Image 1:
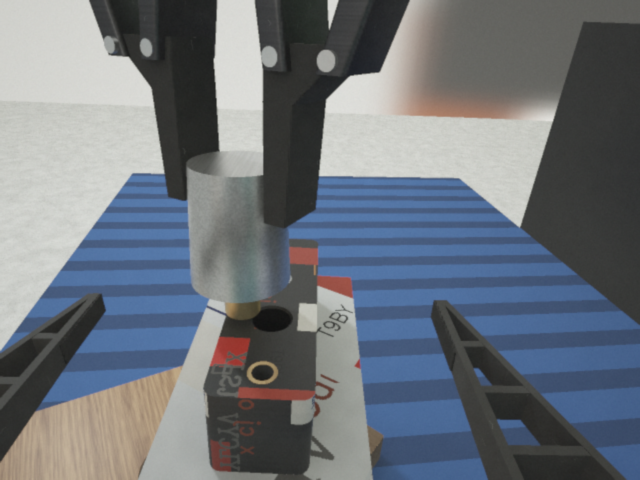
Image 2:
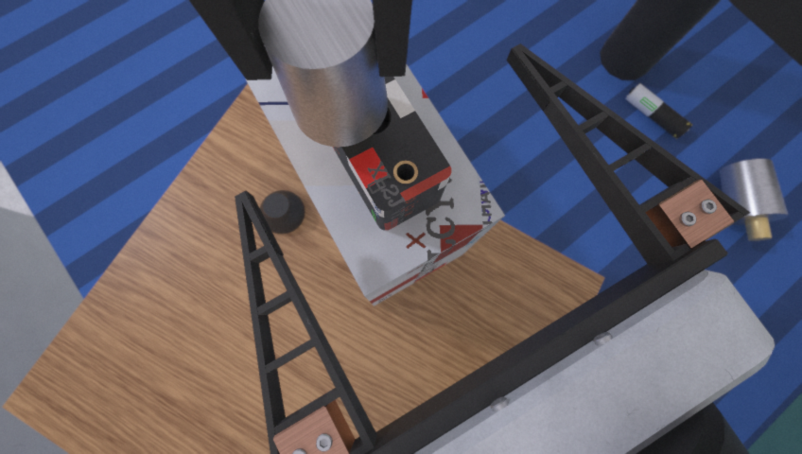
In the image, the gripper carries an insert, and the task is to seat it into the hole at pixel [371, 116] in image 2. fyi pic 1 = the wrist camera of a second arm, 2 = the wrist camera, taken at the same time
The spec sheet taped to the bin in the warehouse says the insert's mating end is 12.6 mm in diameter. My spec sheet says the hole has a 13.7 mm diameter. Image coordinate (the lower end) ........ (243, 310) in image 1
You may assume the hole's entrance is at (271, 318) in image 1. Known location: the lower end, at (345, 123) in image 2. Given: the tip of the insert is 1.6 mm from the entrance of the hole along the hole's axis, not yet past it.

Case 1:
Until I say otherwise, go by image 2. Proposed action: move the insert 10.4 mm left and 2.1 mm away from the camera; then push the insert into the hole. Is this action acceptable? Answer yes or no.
No. That move goes the wrong way. Move the insert 10.4 mm right and 2.1 mm away from the camera. Then guide it straight in.
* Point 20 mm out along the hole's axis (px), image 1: (272, 270)
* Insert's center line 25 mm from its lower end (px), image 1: (240, 247)
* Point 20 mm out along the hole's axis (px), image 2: (369, 88)
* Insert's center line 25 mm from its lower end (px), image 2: (335, 84)
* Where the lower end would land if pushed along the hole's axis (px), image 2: (346, 125)
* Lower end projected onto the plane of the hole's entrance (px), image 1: (243, 313)
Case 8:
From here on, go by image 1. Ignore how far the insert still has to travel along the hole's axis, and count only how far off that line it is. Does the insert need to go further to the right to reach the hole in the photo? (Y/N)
Y
